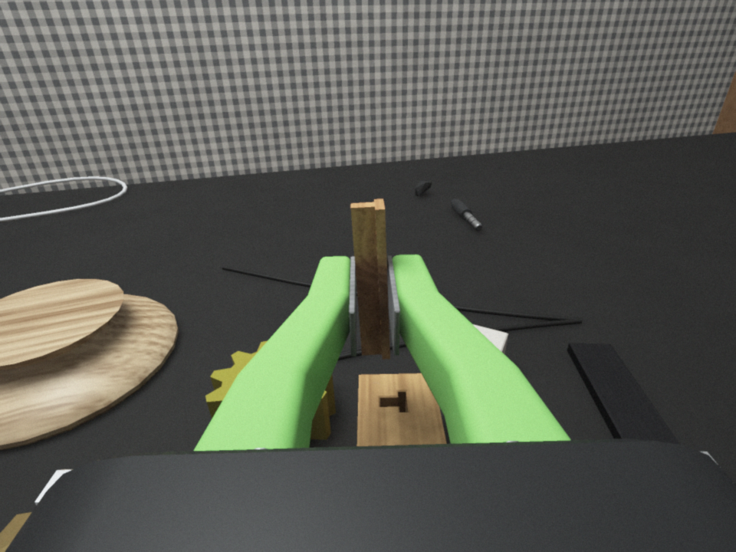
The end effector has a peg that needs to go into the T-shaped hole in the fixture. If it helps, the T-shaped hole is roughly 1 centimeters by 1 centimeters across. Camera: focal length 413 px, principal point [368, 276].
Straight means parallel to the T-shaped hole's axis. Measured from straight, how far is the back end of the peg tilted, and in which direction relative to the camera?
2°, away from the camera
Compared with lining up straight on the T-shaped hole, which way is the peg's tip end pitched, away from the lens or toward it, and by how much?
Toward the lens, 2°
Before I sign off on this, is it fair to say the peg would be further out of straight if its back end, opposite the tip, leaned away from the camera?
Yes
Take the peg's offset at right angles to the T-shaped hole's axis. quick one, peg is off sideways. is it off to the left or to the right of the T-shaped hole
to the left
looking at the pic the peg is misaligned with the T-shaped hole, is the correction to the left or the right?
to the right
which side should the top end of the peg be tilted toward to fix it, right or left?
right
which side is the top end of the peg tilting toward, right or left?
left
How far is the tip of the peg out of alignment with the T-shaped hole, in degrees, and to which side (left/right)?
2 degrees, right
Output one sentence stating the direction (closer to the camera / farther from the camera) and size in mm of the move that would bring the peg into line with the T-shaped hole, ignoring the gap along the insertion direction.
Move it 2 mm closer to the camera.
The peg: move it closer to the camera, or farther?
Closer
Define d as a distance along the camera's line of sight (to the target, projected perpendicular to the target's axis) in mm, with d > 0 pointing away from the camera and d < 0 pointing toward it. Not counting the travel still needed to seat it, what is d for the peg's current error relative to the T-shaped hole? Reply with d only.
2
